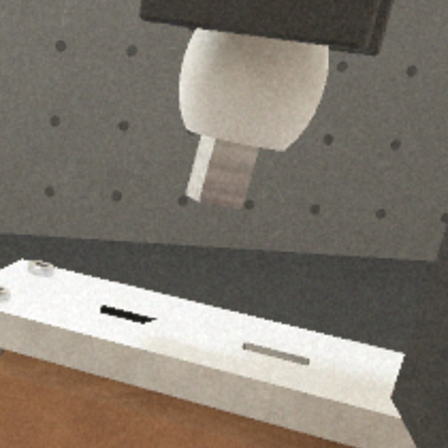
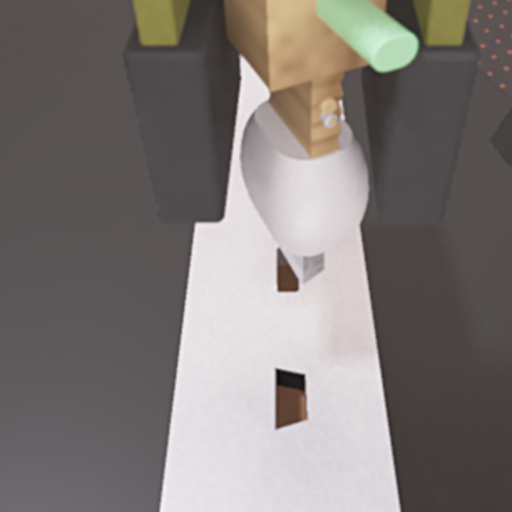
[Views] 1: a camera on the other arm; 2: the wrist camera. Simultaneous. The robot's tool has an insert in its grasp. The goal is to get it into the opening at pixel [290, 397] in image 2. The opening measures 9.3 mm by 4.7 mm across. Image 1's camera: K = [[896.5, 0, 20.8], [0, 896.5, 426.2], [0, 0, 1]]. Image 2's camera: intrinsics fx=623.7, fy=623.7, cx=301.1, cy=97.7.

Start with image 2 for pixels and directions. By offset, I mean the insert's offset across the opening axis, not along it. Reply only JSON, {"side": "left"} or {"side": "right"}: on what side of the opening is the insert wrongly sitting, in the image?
{"side": "right"}

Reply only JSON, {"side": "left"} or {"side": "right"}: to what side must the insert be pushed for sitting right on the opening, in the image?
{"side": "left"}

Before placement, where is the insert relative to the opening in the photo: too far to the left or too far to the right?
It's too far to the right.

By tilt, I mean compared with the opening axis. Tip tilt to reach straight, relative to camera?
2° away from the camera.

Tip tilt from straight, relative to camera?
2° toward the camera.

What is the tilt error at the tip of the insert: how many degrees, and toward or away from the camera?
2° toward the camera

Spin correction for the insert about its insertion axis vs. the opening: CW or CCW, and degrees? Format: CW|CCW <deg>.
CW 24

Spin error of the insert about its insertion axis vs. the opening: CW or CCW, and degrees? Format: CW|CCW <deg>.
CCW 24

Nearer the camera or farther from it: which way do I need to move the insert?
Nearer the camera.

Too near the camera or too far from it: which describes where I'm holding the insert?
Too far from it.

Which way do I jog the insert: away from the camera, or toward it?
toward
